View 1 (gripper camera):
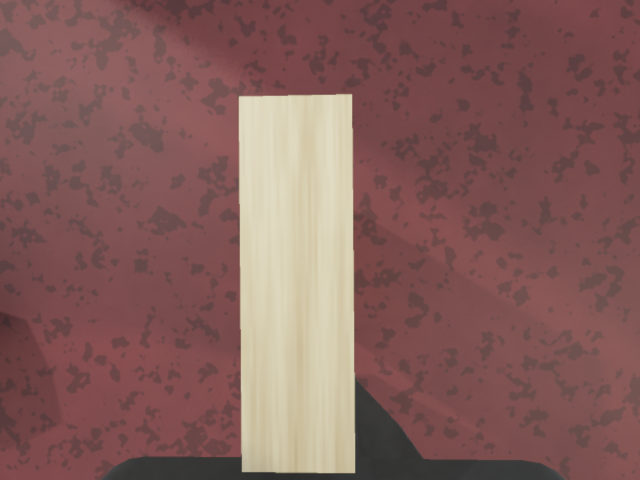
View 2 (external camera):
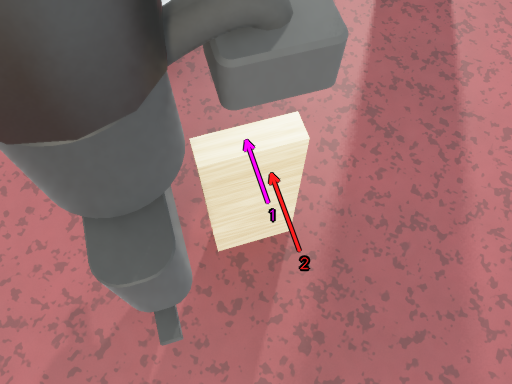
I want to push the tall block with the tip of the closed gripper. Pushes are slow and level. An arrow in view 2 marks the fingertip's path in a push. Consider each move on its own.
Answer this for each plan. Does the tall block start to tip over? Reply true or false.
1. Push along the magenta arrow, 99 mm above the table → true
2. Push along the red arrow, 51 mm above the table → true
